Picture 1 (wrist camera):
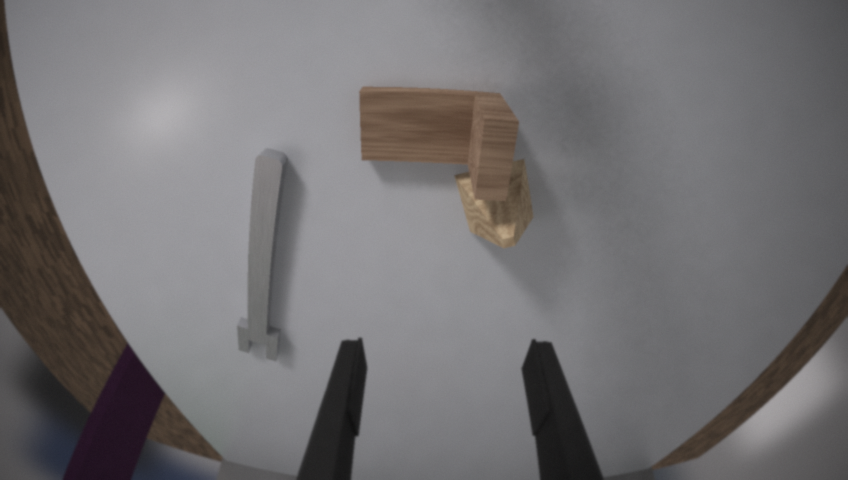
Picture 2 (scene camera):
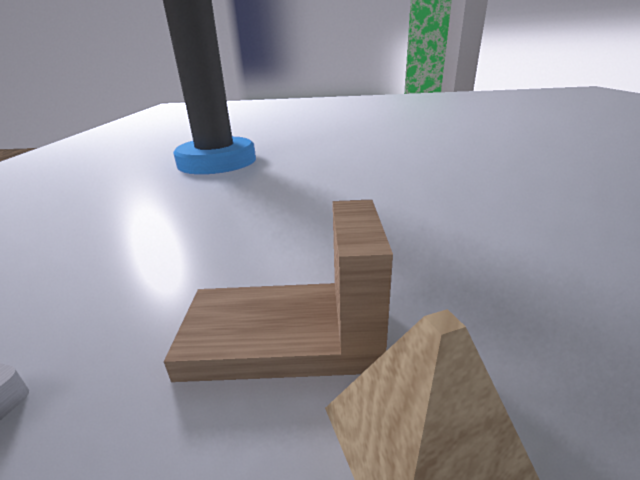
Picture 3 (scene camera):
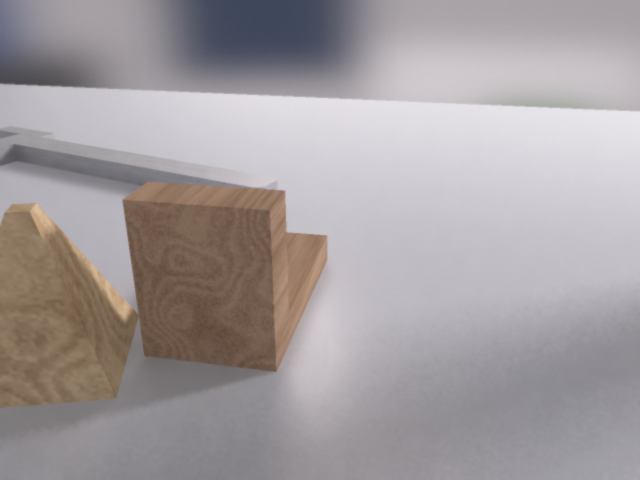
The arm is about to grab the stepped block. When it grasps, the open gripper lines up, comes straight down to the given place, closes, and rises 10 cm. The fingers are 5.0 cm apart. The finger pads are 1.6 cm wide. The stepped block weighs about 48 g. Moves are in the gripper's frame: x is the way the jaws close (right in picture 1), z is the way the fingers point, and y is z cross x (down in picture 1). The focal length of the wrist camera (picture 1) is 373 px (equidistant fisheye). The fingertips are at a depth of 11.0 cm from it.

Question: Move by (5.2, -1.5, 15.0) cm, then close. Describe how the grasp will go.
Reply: A finger hits the stepped block on the way in.
